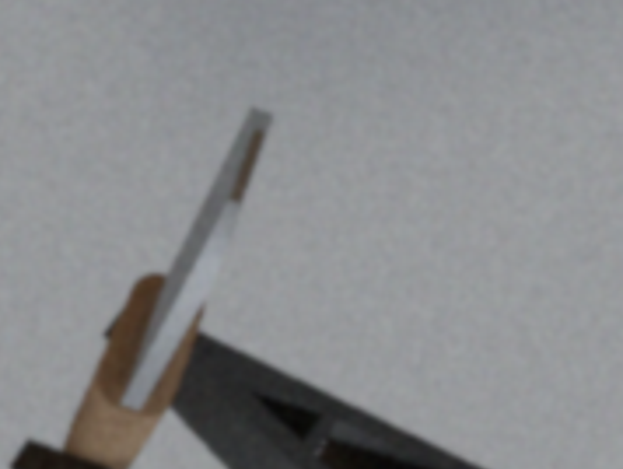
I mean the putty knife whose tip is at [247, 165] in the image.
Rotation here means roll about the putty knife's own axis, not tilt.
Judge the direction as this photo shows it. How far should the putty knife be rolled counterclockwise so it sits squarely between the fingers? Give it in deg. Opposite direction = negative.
-15

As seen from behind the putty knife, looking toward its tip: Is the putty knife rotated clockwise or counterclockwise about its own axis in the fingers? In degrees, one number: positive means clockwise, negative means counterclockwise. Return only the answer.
15

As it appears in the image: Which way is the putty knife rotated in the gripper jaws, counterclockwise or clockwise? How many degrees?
15° counterclockwise
